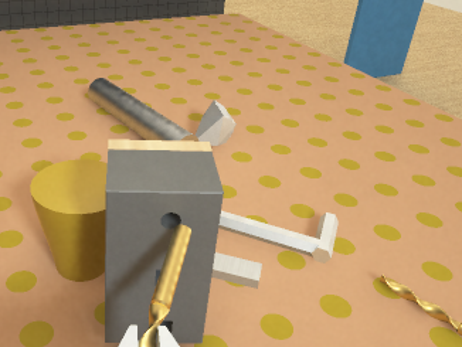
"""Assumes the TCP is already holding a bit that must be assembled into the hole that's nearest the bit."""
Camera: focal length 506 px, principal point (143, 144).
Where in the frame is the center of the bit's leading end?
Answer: (183, 229)
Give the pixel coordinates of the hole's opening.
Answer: (170, 220)
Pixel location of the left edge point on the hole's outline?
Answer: (160, 222)
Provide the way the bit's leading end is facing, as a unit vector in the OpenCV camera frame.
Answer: [0.29, -0.66, 0.70]
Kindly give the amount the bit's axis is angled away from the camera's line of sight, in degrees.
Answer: 53 deg
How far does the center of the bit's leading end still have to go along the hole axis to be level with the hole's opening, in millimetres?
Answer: 2.9 mm
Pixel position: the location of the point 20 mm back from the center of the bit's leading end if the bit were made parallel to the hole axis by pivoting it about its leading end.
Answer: (190, 272)
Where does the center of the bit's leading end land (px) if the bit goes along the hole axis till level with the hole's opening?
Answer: (182, 223)
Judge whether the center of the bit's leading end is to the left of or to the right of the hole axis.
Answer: Right
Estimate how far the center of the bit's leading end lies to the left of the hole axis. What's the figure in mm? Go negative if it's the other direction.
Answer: -3.8
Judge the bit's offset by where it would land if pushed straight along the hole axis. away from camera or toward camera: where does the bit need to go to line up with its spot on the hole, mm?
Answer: toward camera, 1.8 mm
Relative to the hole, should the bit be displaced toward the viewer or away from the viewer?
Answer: Toward the viewer
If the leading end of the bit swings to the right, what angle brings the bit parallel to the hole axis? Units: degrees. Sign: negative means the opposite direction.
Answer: -20
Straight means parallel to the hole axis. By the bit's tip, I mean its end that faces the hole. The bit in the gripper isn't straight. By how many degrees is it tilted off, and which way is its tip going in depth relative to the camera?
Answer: 12°, tip toward the camera
